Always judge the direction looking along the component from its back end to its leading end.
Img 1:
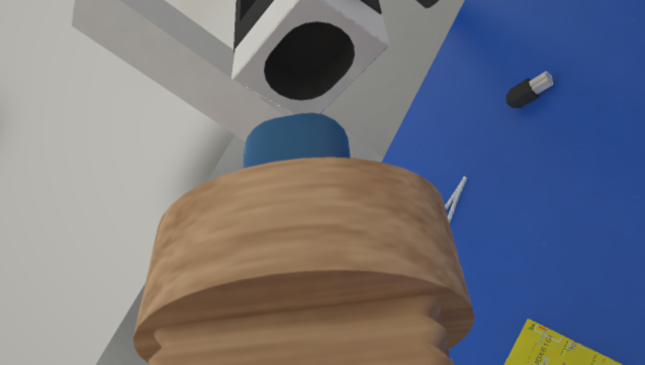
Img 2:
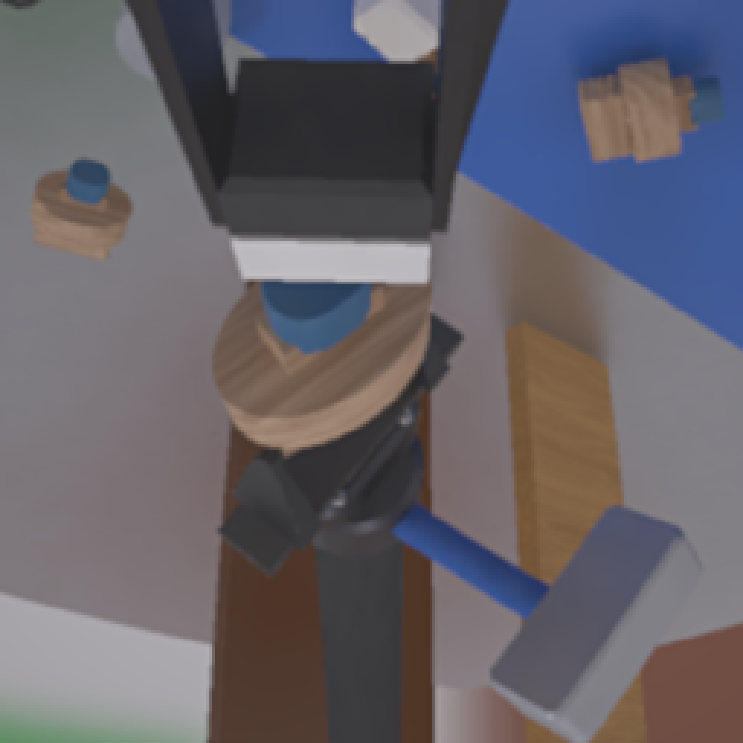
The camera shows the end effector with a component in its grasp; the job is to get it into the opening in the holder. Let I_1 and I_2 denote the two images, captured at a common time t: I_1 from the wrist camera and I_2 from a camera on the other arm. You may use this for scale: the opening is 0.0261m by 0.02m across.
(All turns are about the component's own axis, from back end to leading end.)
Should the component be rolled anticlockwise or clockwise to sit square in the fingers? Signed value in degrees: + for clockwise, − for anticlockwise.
13
